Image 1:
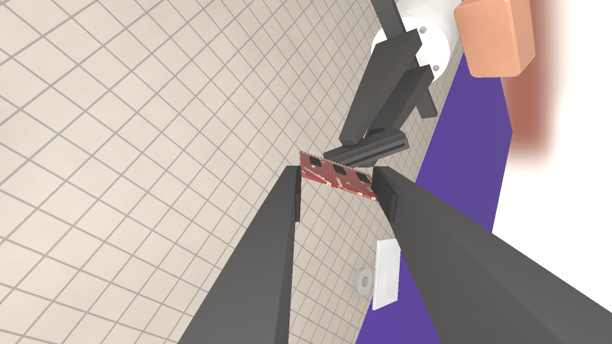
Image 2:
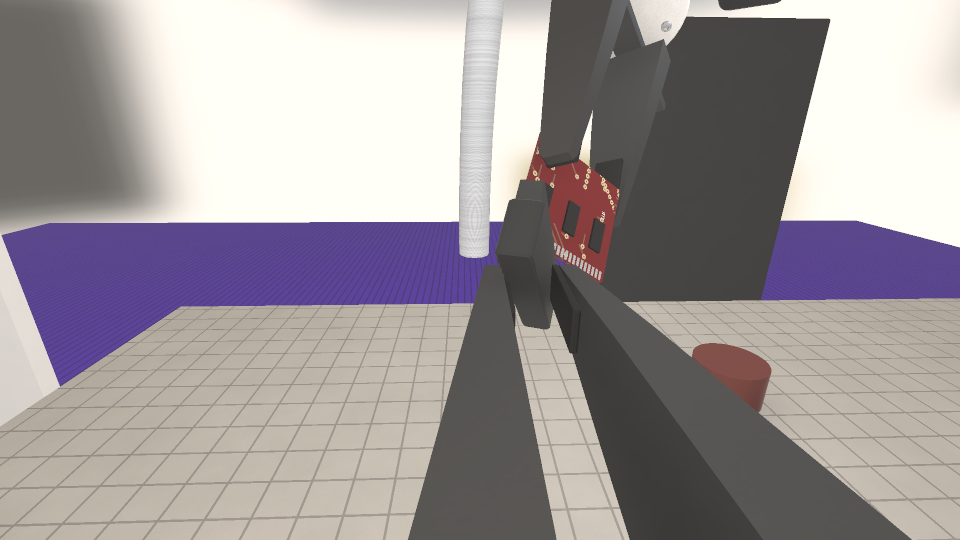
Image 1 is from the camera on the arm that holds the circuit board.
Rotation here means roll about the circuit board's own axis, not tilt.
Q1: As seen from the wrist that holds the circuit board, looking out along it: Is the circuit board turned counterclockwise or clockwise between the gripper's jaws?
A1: Clockwise
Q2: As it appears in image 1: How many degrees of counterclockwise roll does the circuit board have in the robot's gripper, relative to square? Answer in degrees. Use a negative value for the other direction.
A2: -19
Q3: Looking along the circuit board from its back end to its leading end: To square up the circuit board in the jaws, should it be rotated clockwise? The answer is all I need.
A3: No
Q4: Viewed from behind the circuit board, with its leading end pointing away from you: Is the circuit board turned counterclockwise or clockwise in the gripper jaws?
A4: Clockwise
